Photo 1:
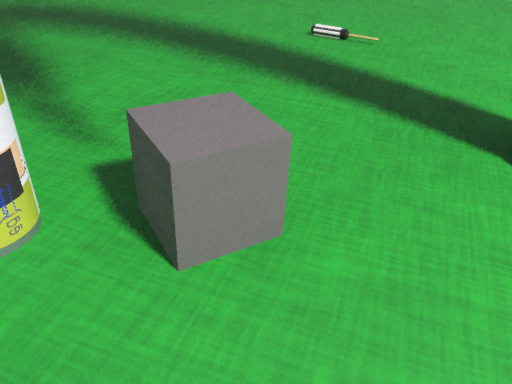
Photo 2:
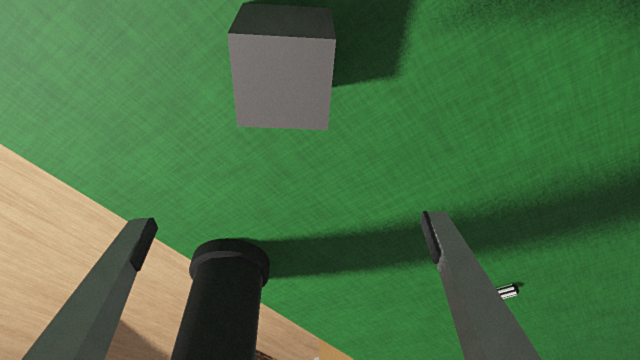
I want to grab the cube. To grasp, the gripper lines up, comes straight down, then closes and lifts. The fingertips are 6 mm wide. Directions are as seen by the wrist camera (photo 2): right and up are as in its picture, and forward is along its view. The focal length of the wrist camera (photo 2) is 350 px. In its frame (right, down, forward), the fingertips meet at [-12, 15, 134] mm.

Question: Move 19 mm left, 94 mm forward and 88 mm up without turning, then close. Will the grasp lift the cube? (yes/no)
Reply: yes

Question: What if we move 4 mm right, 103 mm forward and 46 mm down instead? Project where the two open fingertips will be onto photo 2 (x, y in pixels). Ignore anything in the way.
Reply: [233, 271] and [382, 267]

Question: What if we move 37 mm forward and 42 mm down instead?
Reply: [191, 298] and [399, 293]

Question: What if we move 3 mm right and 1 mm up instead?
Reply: [163, 219] and [427, 213]

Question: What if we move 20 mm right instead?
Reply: [208, 222] and [472, 216]
